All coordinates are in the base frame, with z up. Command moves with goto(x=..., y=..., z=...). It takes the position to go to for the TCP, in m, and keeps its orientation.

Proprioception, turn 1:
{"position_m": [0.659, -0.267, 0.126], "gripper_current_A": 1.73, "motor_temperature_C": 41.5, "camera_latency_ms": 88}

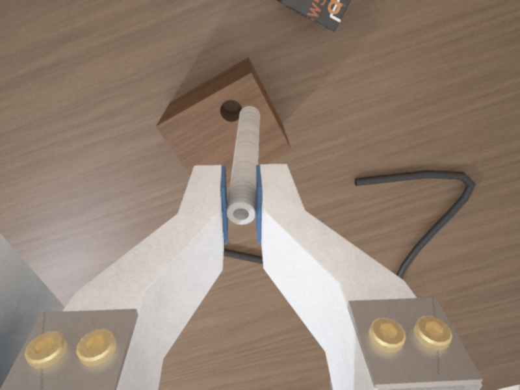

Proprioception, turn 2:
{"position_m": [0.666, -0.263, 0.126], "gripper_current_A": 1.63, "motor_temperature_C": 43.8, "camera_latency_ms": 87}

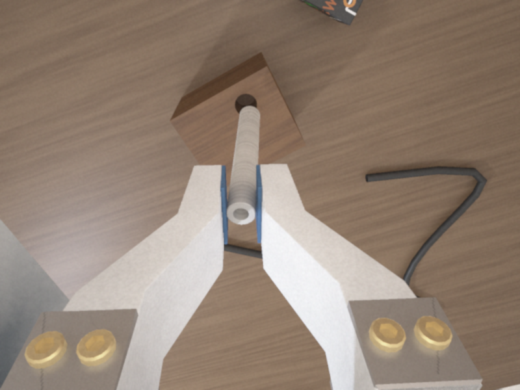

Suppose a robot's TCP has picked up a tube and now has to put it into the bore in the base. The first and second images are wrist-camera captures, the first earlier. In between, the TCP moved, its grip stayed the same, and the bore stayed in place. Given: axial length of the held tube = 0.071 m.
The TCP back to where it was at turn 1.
goto(x=0.659, y=-0.267, z=0.126)

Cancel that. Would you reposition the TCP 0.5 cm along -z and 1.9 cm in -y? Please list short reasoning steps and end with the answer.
Now at [0.666, -0.263, 0.126]
Move by [0.000, -0.019, -0.005]
x: 0.666 + 0.000 = 0.666
y: -0.263 - 0.019 = -0.282
z: 0.126 - 0.005 = 0.121
Final answer: goto(x=0.666, y=-0.282, z=0.121)
